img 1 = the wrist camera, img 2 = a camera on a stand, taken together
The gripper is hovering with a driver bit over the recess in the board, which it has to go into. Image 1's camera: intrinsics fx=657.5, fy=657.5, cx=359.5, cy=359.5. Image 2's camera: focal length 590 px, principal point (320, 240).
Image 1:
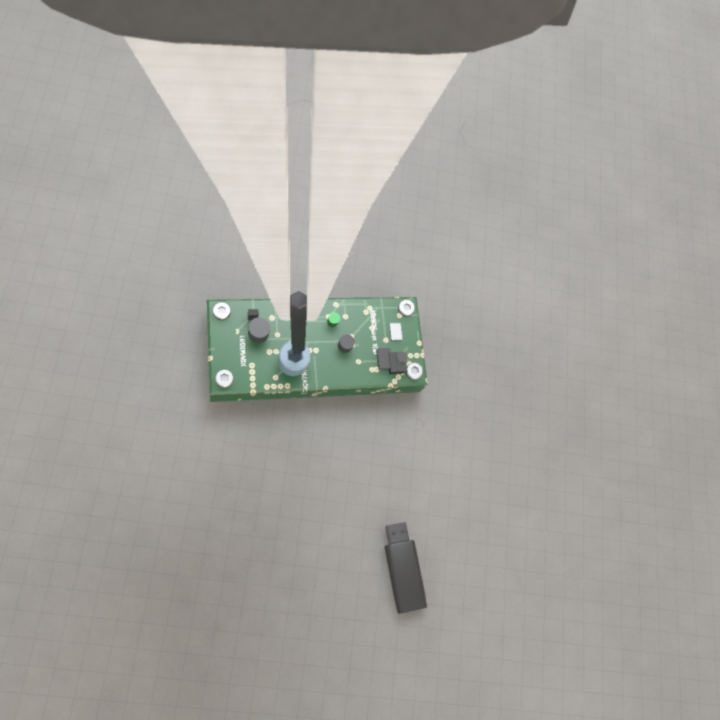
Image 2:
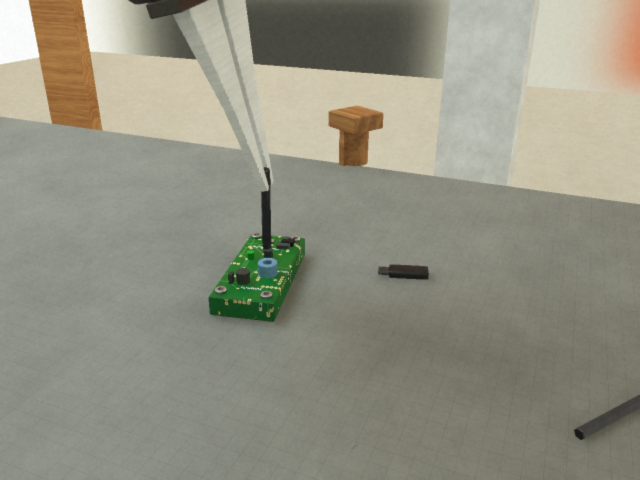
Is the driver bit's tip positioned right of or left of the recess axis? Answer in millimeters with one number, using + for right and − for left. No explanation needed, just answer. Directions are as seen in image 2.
-0.1
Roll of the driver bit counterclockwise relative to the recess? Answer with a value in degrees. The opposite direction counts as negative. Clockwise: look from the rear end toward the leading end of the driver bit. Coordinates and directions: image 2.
-4
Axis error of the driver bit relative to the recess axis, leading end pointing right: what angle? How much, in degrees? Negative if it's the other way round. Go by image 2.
-1
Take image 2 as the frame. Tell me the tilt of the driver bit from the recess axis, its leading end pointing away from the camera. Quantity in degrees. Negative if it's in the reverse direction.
+7
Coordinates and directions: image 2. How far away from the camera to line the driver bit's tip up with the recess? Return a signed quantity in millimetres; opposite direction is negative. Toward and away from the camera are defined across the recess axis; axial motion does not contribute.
-0.1
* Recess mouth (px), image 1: (295, 355)
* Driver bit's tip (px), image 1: (298, 346)
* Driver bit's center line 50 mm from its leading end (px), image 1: (298, 300)
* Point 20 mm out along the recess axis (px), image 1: (301, 337)
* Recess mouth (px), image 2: (267, 262)
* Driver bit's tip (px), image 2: (266, 247)
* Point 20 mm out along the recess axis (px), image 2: (266, 231)
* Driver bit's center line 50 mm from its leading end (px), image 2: (265, 169)
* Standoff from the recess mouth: 9.5 mm
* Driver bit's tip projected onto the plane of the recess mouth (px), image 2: (267, 261)
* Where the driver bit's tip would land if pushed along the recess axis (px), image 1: (295, 354)
